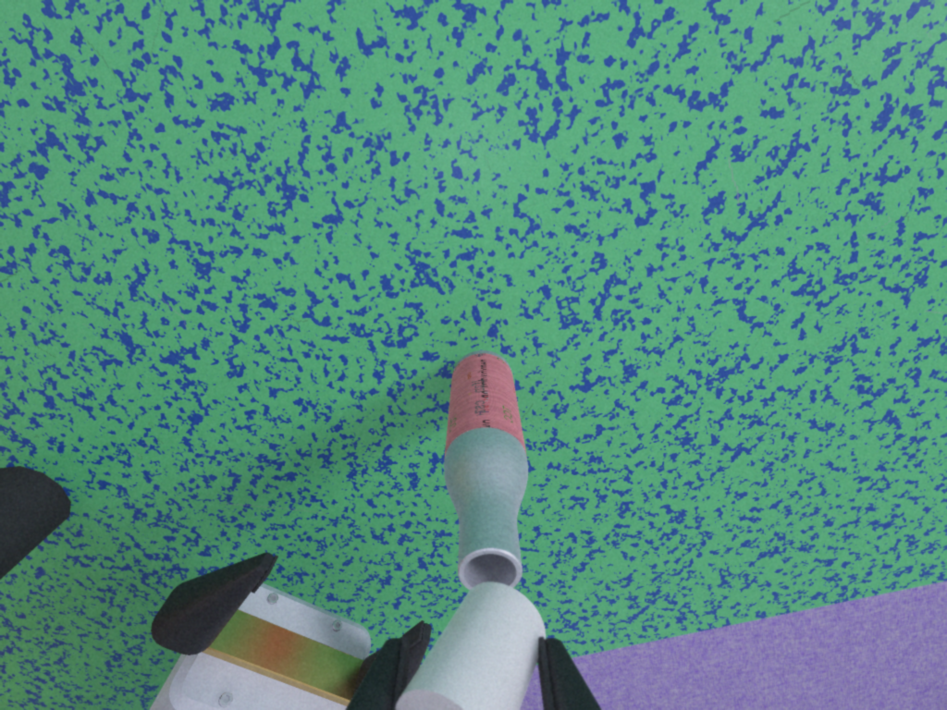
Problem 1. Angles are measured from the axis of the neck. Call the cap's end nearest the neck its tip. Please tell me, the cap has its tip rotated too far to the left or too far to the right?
Too far to the right.
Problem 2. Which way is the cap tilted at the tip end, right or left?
Right
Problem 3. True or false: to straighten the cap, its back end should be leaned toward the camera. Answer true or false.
false
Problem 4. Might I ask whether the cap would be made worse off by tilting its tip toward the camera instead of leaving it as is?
No
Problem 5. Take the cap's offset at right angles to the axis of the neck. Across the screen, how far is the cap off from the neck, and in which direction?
2.9 mm to the right
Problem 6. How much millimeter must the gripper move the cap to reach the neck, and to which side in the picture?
2.9 mm to the left
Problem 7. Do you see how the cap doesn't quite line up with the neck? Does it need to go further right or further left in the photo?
It needs to go further left.
